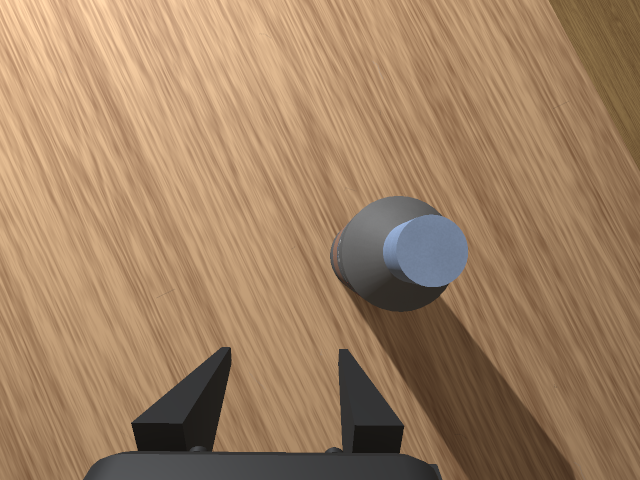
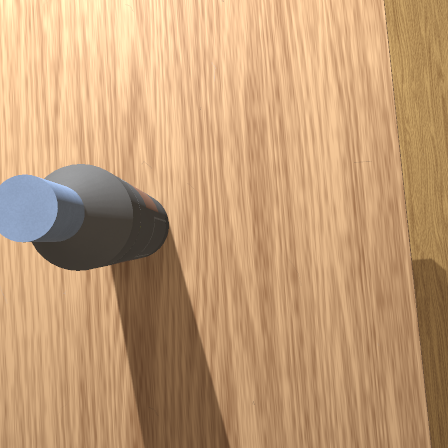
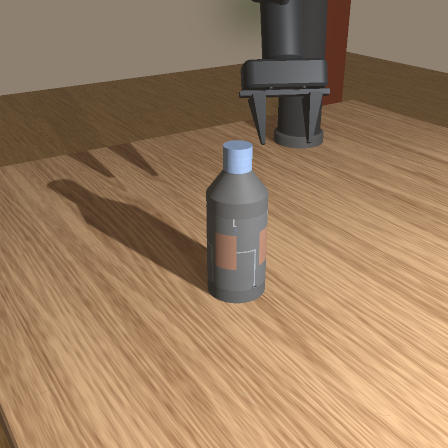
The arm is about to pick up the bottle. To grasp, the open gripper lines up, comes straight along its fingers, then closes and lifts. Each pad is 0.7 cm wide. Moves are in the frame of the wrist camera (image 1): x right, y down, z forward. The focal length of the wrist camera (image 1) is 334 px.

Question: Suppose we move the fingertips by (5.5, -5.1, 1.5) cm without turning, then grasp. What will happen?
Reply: It's held firmly, and lifts cleanly.

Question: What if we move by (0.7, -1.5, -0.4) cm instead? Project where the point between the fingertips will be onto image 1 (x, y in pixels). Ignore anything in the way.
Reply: (302, 320)

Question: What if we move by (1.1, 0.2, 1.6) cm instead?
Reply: (312, 347)

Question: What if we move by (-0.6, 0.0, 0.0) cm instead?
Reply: (270, 355)
